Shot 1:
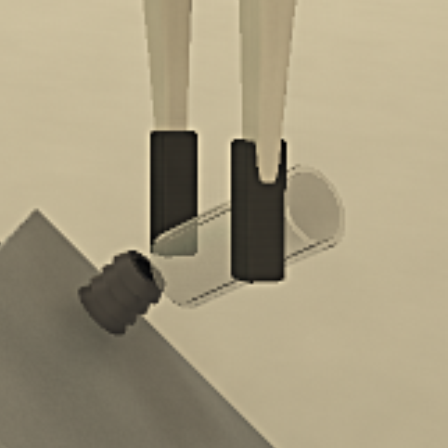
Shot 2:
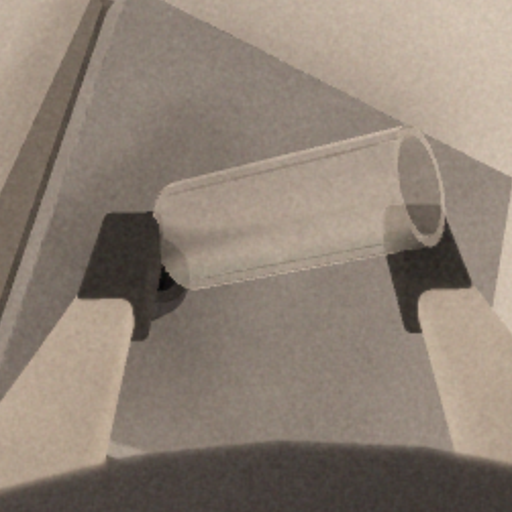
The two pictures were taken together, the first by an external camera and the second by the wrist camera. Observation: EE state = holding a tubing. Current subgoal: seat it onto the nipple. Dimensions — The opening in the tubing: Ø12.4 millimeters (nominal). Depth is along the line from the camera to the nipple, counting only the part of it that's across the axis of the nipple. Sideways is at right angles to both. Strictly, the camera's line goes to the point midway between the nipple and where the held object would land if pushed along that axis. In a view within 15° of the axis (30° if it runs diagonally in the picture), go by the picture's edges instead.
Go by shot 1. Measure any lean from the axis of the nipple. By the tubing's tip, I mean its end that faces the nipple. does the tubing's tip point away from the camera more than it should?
yes
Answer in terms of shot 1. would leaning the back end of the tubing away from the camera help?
yes
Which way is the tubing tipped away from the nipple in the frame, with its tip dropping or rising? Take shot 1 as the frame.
rising
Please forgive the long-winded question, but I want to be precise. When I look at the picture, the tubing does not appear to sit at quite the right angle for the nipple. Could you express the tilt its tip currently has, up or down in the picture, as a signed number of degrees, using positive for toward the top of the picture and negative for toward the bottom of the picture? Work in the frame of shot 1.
+12°
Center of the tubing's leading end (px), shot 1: (180, 269)
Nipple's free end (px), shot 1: (147, 269)
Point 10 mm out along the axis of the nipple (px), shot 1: (184, 234)
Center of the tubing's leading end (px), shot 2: (185, 236)
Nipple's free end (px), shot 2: (158, 270)
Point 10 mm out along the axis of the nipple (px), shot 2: (187, 252)
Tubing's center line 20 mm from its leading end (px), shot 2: (313, 208)
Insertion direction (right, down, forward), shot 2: [-0.47, 0.23, 0.85]
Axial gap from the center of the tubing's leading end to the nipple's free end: 4.9 mm
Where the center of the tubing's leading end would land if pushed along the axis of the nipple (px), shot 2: (171, 244)
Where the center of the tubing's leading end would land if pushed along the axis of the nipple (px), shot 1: (162, 286)
